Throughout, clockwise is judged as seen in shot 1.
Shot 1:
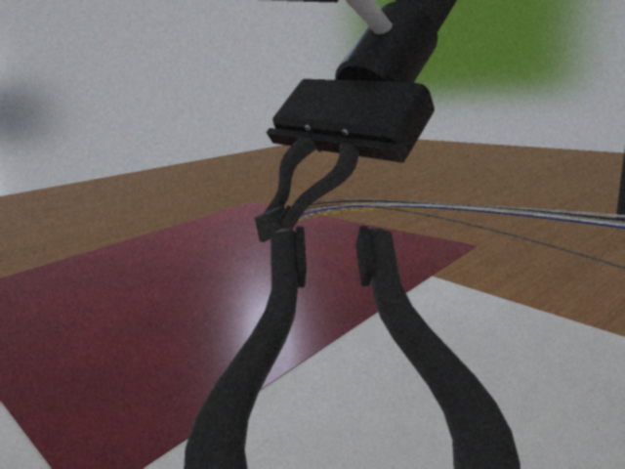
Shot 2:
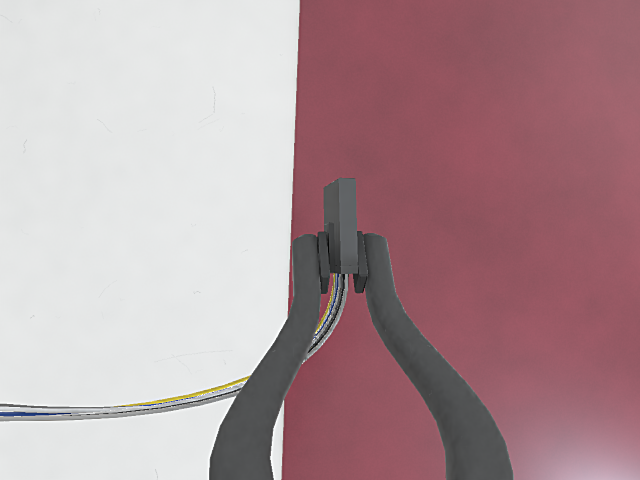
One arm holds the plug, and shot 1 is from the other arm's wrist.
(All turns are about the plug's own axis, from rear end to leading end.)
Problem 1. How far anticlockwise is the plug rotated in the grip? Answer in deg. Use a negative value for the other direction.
+8

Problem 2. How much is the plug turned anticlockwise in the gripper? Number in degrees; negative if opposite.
+8
